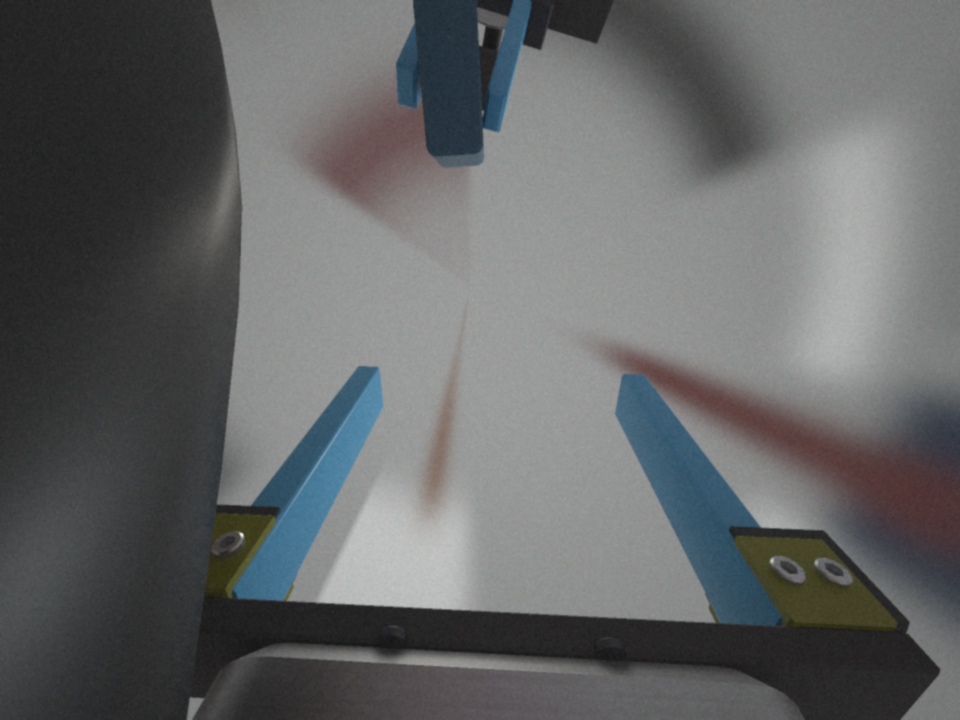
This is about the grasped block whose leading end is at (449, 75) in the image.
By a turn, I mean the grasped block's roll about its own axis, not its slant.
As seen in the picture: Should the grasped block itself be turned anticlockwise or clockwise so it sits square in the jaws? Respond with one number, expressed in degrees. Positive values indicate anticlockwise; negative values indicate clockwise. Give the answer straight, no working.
-17
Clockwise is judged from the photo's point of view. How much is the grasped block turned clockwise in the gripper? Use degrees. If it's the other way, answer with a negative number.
-17
